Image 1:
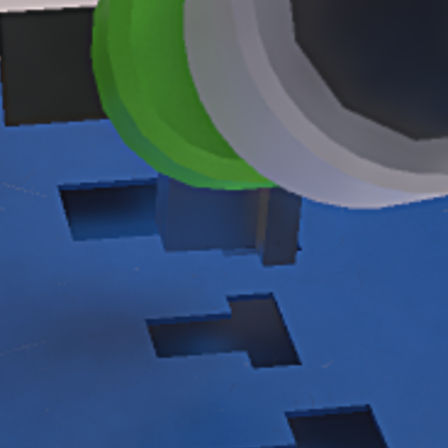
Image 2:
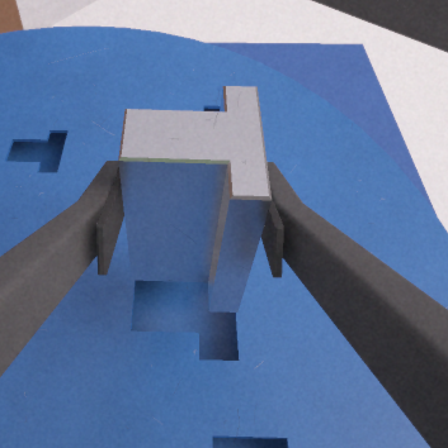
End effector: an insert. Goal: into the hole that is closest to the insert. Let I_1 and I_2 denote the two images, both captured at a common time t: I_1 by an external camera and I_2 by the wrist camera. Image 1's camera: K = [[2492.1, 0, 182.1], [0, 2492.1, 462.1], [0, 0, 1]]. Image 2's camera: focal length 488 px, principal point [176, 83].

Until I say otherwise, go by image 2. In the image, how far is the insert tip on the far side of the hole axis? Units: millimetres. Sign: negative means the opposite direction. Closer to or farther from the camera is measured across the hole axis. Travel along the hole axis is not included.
1.4

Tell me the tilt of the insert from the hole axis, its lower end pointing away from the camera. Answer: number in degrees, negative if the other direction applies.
4

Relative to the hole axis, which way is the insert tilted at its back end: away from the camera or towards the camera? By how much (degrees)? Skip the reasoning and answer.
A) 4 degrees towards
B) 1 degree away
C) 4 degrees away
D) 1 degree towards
A

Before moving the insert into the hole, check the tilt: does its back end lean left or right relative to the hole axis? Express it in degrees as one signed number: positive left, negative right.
-2

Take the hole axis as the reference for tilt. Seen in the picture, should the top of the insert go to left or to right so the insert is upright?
left
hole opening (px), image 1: [219, 333]
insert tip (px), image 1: [221, 234]
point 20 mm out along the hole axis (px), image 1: [221, 265]
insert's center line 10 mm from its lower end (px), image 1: [223, 200]
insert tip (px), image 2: [184, 259]
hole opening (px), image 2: [183, 303]
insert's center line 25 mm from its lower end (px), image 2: [186, 219]
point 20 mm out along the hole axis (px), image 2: [184, 276]
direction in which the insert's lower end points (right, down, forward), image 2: [-0.02, 0.70, 0.72]
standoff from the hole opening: 28.2 mm
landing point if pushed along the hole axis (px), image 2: [183, 299]
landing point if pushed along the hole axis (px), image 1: [218, 330]

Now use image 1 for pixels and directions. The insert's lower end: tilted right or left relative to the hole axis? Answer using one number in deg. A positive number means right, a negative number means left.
-2

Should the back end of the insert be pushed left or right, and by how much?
Left, 2°
